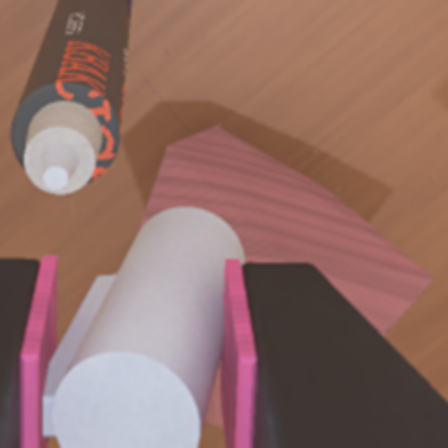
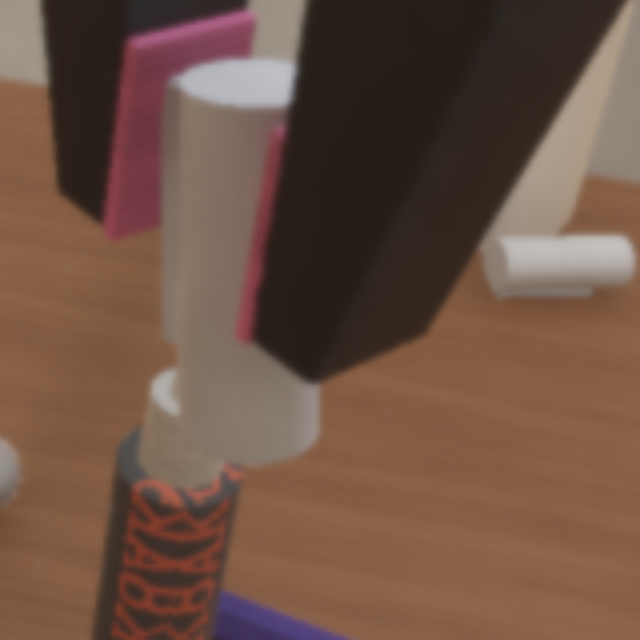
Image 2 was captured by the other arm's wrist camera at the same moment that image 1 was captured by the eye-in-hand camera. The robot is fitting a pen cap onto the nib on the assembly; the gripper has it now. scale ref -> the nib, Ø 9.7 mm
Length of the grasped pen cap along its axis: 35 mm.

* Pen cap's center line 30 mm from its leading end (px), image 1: [137, 390]
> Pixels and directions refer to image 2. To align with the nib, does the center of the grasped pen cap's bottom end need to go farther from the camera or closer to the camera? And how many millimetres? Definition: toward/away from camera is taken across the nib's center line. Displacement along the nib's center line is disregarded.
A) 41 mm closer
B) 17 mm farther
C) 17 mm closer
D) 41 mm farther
B
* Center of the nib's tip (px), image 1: [55, 178]
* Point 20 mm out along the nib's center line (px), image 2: [224, 190]
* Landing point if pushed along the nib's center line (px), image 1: [187, 246]
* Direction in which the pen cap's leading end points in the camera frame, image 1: [0.16, -0.19, 0.97]
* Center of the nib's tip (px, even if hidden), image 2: [198, 348]
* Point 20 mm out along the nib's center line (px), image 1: [40, 246]
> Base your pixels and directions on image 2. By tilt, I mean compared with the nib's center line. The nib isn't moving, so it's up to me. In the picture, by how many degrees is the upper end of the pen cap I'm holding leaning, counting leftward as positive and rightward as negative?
8°
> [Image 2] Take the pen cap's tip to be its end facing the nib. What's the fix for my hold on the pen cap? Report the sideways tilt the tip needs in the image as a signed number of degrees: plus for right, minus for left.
-8°
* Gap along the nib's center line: 4 mm
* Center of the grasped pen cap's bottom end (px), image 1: [188, 259]
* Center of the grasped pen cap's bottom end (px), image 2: [247, 429]
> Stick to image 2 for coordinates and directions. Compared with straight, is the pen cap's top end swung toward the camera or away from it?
The top end is swung away from the camera.
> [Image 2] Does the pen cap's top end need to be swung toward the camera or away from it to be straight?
The top end needs to be swung toward the camera.
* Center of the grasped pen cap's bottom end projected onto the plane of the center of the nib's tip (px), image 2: [241, 460]
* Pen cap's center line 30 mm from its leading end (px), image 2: [253, 139]
